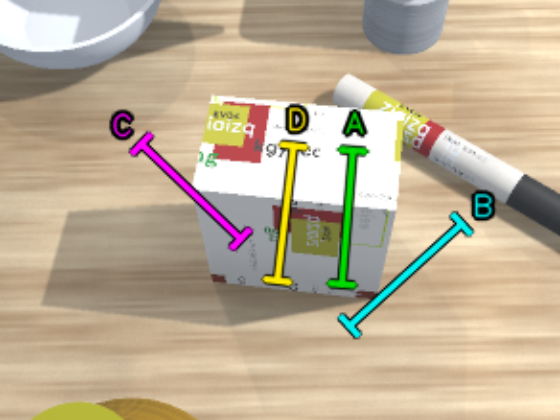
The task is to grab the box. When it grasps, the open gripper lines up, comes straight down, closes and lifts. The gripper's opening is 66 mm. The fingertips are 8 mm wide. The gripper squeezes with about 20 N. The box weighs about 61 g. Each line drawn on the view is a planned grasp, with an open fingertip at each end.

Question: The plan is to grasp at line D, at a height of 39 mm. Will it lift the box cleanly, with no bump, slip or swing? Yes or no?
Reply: Yes
